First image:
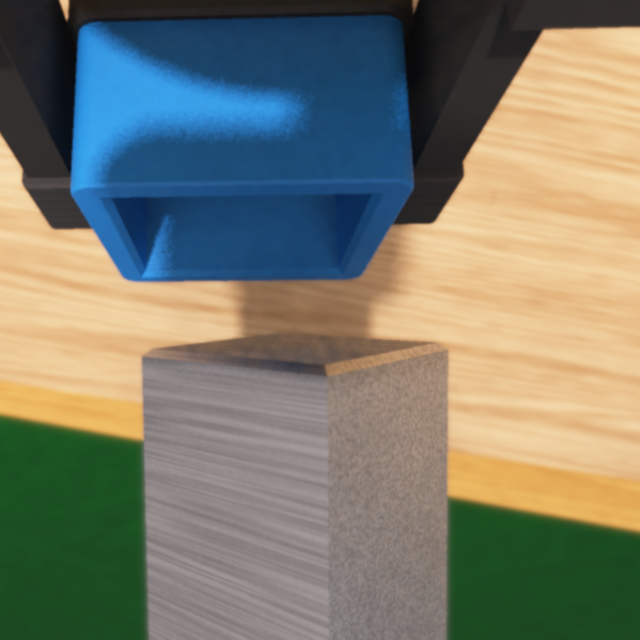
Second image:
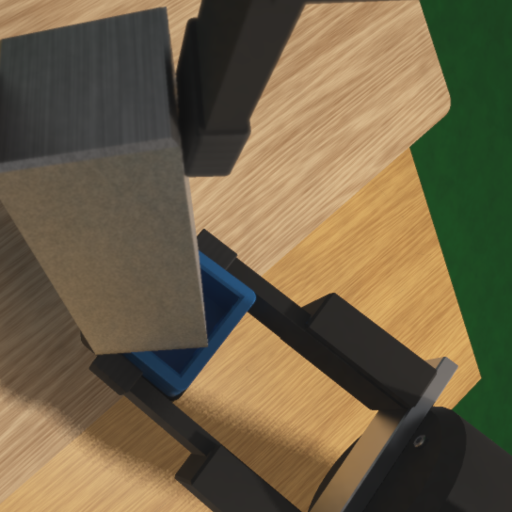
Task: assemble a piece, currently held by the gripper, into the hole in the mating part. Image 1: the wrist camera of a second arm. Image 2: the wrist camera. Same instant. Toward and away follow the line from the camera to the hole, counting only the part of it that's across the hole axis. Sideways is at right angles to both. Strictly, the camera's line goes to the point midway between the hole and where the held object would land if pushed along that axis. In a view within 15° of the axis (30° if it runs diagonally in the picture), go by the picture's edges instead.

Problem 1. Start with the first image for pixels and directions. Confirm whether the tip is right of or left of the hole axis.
right
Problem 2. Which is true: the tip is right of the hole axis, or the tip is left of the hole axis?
right
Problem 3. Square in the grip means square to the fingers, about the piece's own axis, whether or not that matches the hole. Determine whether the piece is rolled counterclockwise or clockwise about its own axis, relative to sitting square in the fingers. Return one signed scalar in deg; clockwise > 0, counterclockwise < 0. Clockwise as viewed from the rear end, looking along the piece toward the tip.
1.0
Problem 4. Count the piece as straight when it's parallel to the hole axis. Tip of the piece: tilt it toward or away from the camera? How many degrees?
Away, 16.9°
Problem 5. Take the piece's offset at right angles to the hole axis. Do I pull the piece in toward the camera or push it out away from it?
Pull it in toward the camera, 5.4 mm.
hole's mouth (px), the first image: (241, 242)
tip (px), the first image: (296, 345)
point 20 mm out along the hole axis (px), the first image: (242, 368)
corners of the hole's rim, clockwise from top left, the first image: (109, 200), (374, 196), (338, 273), (145, 275)
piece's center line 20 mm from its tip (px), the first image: (297, 468)
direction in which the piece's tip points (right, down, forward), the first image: [-0.02, -1.00, -0.07]
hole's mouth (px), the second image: (170, 302)
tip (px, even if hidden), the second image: (148, 301)
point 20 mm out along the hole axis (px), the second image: (178, 287)
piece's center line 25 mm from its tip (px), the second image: (137, 266)
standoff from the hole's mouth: 15.6 mm
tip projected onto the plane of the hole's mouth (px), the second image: (143, 312)
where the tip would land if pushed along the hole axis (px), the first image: (293, 252)
